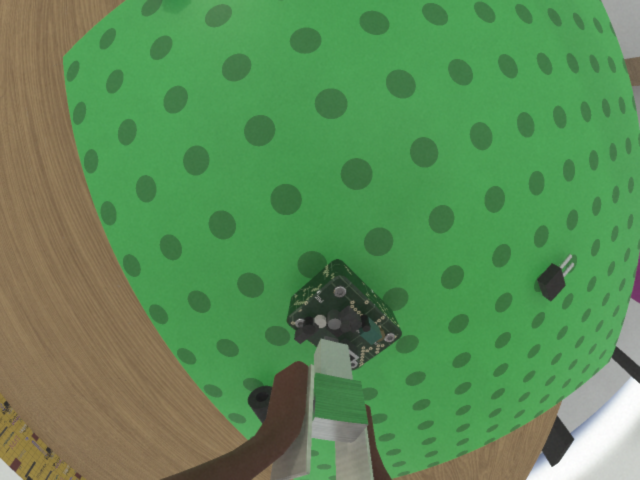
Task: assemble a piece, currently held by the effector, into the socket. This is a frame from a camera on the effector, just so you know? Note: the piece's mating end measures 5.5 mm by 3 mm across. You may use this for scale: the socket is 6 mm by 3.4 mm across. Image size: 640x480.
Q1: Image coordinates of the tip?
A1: (330, 339)
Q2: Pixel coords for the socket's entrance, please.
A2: (348, 357)
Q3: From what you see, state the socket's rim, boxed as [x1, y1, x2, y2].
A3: [340, 351, 355, 362]
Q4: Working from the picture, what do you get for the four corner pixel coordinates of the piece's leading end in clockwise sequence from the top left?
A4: (325, 335), (338, 338), (335, 344), (322, 340)
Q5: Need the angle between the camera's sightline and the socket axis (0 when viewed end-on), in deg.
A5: 42 degrees
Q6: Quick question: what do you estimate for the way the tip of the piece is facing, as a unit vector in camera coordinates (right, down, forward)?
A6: [-0.02, -0.29, 0.96]
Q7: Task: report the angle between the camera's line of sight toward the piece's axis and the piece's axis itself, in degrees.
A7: 38 degrees
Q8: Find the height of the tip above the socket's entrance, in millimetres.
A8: 0.1 mm
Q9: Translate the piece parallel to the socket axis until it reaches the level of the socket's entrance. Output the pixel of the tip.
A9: (330, 339)
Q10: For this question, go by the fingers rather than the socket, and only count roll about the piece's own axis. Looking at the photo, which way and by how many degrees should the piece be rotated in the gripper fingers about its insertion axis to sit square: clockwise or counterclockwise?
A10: clockwise, 28°
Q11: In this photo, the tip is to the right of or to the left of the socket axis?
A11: left
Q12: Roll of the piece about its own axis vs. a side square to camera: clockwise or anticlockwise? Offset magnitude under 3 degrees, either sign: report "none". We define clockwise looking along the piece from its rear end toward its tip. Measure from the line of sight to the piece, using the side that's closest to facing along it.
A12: clockwise
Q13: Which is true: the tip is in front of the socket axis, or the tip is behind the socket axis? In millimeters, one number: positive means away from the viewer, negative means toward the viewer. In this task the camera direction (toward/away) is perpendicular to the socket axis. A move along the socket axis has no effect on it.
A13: -10.6
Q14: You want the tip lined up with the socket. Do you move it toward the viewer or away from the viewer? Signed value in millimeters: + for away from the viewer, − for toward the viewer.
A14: 10.6
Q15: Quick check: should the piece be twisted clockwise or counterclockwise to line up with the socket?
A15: clockwise
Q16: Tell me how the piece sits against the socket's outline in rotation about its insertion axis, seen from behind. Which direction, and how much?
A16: Counterclockwise, 28 degrees
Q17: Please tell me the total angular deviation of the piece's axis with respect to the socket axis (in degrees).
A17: 0 degrees
